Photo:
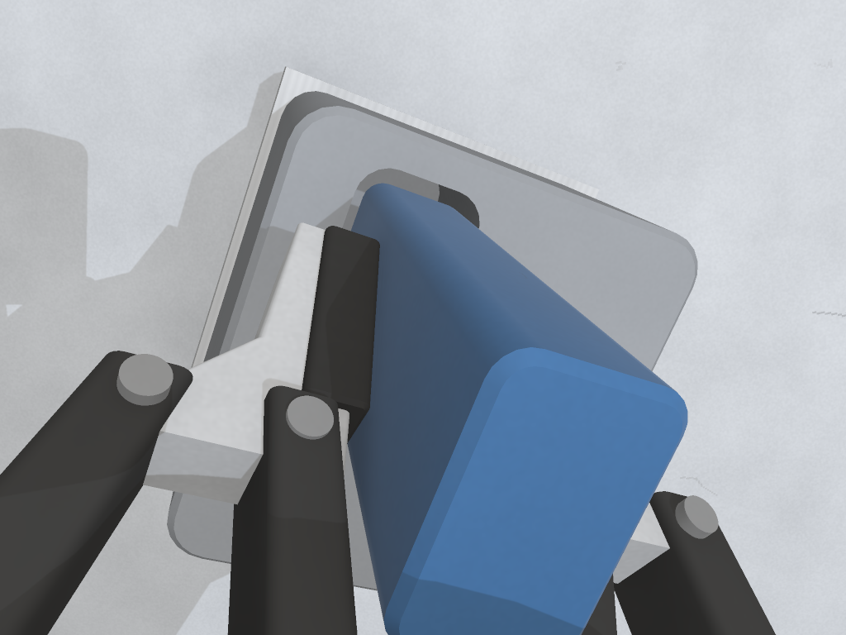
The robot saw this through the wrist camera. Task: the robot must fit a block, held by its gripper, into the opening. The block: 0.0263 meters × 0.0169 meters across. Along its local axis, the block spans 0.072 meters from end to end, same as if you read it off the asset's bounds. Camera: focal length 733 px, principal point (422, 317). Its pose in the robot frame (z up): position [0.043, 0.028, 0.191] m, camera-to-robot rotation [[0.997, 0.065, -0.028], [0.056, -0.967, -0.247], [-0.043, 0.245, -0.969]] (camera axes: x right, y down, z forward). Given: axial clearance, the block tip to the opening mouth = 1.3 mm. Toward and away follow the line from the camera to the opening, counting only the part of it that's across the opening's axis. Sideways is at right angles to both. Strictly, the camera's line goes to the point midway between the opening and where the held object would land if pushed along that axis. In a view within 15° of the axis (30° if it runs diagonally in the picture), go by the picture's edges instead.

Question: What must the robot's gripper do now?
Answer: It's lined up and straight, so guide it straight in.
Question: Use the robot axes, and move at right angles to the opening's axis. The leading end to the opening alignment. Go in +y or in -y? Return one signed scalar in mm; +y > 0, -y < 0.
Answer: 0
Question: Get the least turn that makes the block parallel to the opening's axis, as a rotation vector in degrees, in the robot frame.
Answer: [0, 0, 0]
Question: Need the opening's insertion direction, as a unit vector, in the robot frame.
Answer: [-0.24, 0.08, -0.97]
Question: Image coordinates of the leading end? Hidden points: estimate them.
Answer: (390, 269)
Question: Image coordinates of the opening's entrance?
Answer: (396, 269)
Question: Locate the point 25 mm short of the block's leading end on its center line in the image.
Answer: (418, 319)
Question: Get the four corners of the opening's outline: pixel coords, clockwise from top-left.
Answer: (366, 157), (490, 203), (423, 369), (304, 335)
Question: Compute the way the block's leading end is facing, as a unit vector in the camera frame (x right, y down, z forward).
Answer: [-0.20, -0.33, 0.92]
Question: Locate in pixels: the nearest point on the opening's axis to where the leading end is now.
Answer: (398, 271)
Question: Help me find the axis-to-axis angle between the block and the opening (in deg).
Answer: 0.2 degrees
